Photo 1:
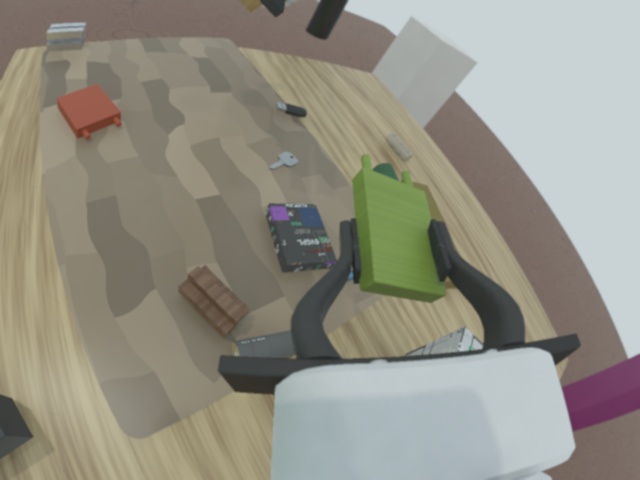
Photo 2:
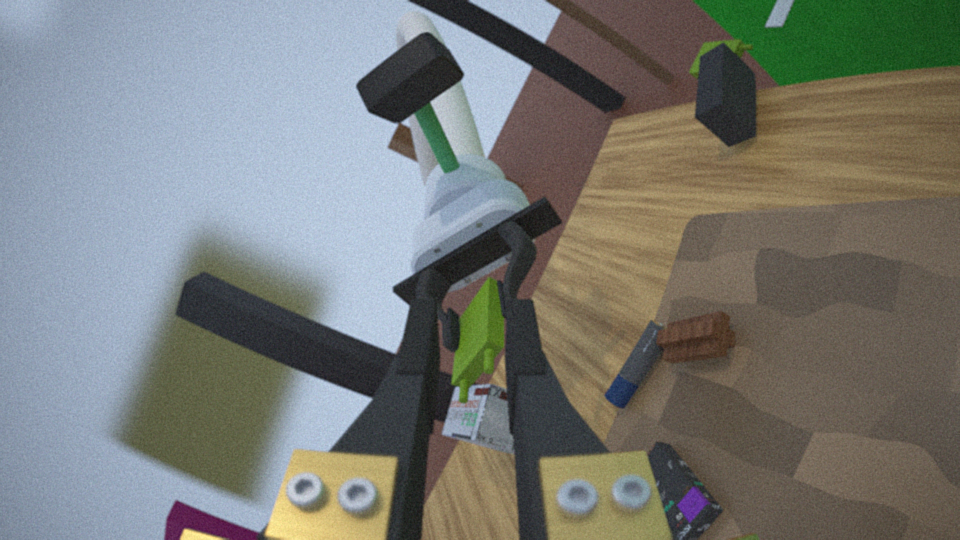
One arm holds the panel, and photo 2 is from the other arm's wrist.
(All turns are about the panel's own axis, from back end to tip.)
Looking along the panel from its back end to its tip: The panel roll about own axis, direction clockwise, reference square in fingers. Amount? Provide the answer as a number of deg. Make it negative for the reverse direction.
26
